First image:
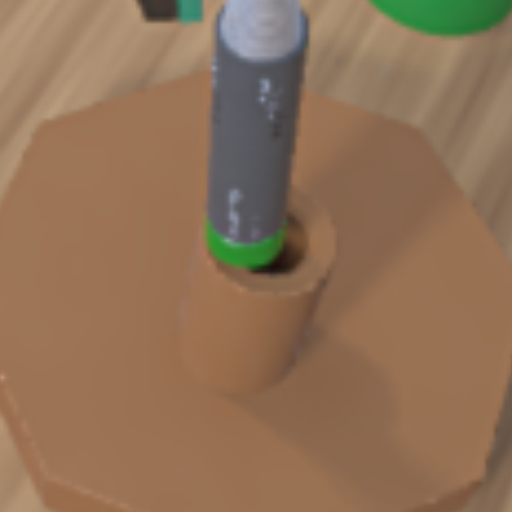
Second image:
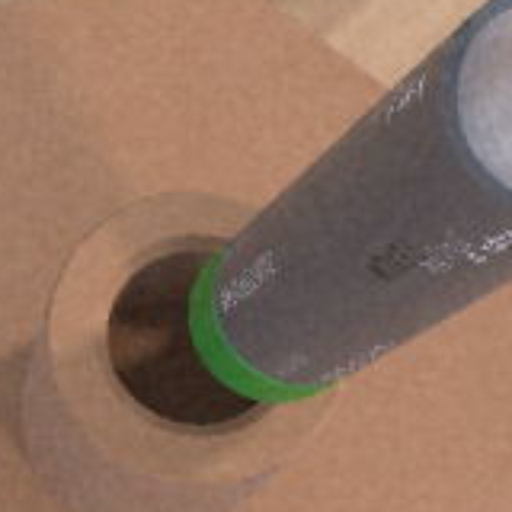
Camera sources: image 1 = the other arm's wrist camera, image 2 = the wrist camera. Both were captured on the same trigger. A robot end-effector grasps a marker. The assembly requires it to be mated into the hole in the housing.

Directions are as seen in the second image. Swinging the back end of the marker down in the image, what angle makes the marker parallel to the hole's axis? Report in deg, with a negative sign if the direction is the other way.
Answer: -1

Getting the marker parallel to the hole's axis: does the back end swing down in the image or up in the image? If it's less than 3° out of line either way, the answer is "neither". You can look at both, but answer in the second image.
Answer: neither

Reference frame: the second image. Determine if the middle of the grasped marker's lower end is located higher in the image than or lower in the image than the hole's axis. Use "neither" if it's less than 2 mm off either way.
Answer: neither

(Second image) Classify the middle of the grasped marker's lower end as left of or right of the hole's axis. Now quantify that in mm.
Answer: 6.2 mm right

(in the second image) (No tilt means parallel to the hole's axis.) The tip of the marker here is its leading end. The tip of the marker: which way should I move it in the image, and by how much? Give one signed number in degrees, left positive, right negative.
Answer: -6°

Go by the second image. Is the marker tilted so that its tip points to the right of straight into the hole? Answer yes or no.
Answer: no
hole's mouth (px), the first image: (269, 236)
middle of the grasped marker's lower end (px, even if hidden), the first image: (244, 236)
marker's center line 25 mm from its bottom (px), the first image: (250, 165)
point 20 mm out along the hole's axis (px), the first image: (286, 180)
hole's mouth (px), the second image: (197, 334)
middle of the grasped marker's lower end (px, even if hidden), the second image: (271, 320)
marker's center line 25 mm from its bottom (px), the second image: (357, 256)
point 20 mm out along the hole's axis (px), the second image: (229, 281)
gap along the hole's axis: 3.5 mm
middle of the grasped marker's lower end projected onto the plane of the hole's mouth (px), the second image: (265, 328)
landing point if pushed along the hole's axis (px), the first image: (241, 245)
